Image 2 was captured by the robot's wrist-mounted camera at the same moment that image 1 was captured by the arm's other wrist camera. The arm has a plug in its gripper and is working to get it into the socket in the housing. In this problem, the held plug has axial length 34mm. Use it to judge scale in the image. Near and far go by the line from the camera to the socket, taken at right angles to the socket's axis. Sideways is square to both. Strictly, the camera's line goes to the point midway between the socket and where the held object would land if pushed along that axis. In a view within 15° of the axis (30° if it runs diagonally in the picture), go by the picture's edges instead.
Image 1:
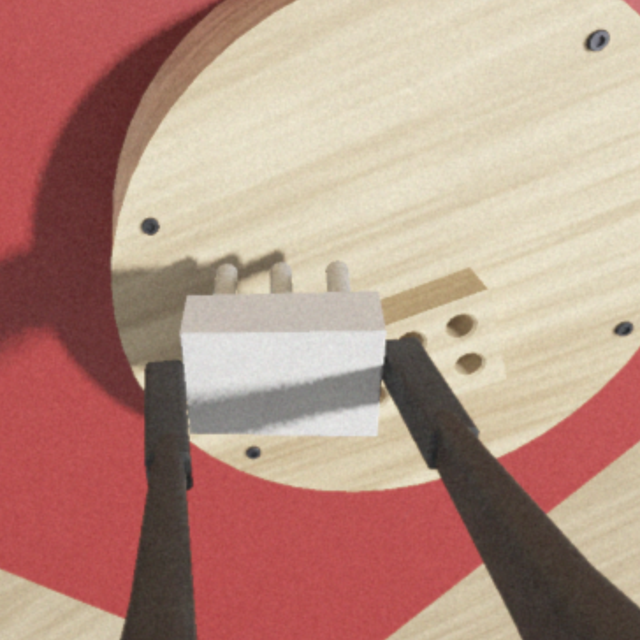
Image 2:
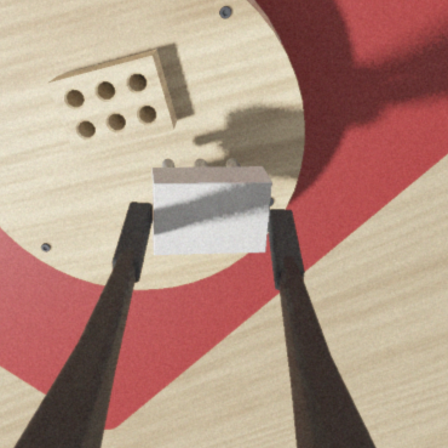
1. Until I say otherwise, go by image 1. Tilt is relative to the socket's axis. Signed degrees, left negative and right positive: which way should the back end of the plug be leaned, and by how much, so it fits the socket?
+10°

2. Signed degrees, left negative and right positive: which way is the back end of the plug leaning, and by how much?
-10°

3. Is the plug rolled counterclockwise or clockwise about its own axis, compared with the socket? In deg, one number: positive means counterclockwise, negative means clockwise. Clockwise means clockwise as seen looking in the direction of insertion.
-17

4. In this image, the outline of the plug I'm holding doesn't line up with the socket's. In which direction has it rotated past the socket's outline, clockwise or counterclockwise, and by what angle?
Clockwise, 17°.

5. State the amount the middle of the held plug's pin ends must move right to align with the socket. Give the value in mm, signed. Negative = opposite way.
20.6

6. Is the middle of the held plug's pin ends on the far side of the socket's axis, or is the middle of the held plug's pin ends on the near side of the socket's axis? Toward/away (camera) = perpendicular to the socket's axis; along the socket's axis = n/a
Near side

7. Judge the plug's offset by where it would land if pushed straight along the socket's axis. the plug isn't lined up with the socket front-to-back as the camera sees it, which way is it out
forward, toward the camera

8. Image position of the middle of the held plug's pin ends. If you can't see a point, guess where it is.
(281, 294)

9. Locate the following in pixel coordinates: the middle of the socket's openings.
(415, 363)

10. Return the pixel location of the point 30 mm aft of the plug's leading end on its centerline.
(280, 373)

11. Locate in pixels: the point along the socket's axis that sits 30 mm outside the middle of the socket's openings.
(460, 440)

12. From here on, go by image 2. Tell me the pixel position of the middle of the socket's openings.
(111, 107)

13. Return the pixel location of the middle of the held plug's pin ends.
(199, 179)

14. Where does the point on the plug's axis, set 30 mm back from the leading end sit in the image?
(210, 213)

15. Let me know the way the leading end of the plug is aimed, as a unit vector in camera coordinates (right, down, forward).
[-0.11, -0.42, 0.90]

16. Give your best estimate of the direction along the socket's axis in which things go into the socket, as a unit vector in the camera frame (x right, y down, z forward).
[0.07, -0.45, 0.89]

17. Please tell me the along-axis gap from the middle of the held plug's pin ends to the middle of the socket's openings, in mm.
2.9 mm

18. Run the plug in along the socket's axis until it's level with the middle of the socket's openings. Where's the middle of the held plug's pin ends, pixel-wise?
(200, 176)

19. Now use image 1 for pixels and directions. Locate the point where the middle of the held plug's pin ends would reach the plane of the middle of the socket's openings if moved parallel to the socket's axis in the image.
(279, 288)

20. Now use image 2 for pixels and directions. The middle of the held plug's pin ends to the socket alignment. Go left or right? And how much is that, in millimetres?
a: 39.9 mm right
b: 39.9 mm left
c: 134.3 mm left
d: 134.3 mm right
b
